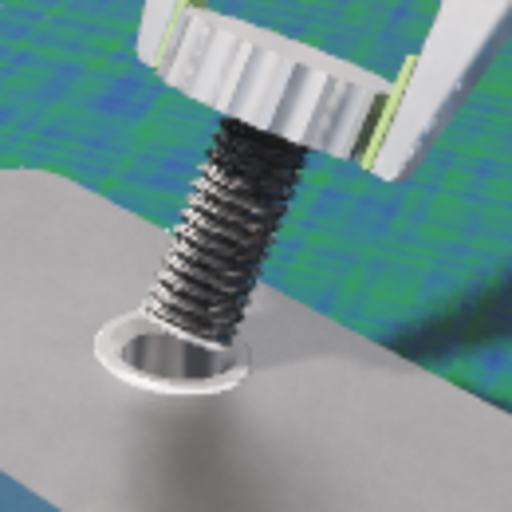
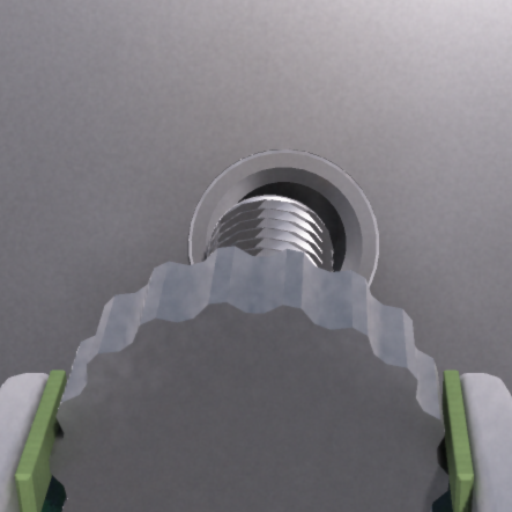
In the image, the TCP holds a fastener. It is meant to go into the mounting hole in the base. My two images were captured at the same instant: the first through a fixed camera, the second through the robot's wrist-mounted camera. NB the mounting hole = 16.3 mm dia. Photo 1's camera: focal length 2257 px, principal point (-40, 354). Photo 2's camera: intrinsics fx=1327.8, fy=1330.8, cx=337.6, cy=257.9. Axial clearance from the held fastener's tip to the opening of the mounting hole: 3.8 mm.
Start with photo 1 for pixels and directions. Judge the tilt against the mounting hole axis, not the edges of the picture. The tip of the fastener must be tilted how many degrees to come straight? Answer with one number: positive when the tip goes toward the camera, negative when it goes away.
-17°
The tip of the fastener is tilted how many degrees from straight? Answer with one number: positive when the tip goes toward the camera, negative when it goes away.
+17°
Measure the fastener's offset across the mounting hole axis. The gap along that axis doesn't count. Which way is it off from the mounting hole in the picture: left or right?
Right
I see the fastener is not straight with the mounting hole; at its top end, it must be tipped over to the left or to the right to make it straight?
It must be tipped to the left.
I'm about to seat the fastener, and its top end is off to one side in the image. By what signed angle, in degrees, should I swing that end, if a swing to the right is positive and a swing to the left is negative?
-14°
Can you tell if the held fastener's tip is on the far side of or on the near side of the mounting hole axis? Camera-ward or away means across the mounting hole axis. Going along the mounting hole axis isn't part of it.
Near side
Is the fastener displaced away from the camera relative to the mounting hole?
No
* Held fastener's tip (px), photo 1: (185, 330)
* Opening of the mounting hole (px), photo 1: (174, 346)
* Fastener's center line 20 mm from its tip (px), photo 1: (234, 212)
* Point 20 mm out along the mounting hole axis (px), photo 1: (190, 233)
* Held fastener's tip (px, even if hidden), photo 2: (271, 248)
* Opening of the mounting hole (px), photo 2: (284, 245)
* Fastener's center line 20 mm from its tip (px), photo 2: (263, 331)
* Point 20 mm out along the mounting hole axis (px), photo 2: (284, 264)
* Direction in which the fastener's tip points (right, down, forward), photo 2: [0.00, -0.48, 0.88]
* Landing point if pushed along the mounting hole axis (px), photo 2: (271, 245)
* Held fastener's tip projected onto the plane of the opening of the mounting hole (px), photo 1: (182, 351)
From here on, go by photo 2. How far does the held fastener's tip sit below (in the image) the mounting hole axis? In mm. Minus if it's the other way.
-0.1
